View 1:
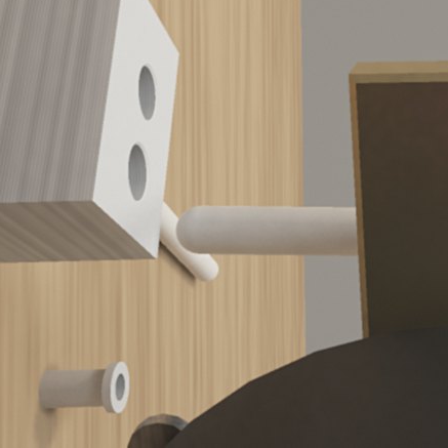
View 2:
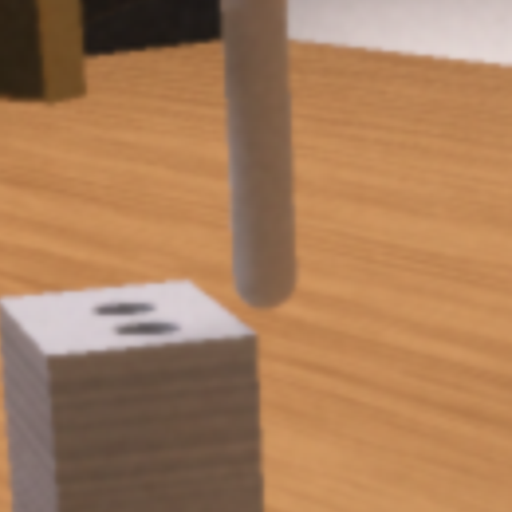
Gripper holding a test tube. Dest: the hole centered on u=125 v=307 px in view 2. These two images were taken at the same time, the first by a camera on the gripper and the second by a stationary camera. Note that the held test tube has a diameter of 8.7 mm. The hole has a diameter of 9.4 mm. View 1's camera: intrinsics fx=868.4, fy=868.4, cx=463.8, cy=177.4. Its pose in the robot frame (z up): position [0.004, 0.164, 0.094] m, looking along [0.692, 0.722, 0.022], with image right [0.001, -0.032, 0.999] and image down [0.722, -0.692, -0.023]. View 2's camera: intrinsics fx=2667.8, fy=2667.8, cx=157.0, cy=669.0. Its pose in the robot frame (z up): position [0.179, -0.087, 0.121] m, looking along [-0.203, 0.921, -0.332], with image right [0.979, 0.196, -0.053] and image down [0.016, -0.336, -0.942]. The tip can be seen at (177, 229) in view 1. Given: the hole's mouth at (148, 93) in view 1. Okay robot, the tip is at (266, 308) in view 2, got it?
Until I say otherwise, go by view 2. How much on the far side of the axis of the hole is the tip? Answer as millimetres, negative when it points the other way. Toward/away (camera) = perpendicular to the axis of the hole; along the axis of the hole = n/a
-15.2

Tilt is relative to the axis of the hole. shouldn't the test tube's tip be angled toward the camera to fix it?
yes

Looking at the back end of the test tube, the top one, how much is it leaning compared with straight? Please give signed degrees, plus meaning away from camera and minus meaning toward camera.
-3°
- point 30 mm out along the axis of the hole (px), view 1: (324, 89)
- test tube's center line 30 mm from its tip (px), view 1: (344, 231)
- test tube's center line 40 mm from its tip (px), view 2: (254, 12)
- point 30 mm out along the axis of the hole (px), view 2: (112, 96)
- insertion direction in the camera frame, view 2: [0.05, 0.94, 0.33]
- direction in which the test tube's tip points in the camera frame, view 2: [0.05, 0.93, 0.37]
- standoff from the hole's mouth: 2.0 mm
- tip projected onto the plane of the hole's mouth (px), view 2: (267, 322)
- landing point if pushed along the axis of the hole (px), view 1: (165, 229)

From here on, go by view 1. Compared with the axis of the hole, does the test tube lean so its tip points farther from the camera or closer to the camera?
farther

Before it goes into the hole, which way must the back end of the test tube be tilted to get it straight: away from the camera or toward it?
The back end must be tilted 2° away from the camera.
